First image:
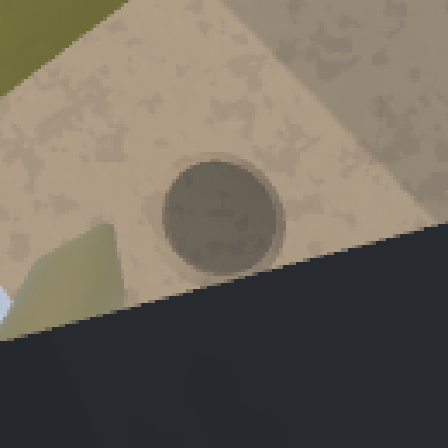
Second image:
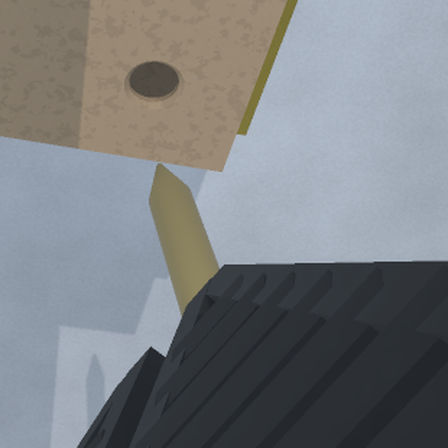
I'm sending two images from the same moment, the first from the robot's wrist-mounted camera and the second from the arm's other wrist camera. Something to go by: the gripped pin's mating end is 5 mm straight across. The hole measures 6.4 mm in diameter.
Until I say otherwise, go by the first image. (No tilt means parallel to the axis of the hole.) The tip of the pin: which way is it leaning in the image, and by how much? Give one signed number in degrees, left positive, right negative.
3.7°

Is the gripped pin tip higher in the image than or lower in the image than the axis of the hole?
higher

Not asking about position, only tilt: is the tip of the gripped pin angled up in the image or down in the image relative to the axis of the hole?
up

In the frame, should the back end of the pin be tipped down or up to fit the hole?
up

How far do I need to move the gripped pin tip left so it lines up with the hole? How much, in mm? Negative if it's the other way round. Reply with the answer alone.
-3

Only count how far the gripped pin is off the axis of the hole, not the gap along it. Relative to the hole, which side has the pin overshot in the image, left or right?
Left
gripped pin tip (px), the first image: (107, 228)
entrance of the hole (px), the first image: (215, 220)
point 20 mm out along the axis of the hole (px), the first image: (117, 308)
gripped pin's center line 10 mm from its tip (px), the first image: (63, 321)
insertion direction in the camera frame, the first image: [0.36, -0.06, 0.93]
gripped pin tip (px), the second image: (159, 166)
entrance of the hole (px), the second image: (154, 85)
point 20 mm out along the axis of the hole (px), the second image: (158, 194)
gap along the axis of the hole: 12 mm
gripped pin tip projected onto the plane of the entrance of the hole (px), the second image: (157, 106)
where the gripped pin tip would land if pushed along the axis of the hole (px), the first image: (164, 185)

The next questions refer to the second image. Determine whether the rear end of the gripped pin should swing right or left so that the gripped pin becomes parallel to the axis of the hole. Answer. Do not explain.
left

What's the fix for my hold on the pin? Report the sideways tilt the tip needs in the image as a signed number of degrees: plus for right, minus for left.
8.4°

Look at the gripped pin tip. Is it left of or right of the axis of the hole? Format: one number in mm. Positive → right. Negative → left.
0

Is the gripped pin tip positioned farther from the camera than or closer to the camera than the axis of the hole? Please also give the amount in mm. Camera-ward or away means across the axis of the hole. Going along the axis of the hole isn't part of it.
farther, 3 mm

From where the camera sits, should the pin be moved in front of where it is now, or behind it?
in front
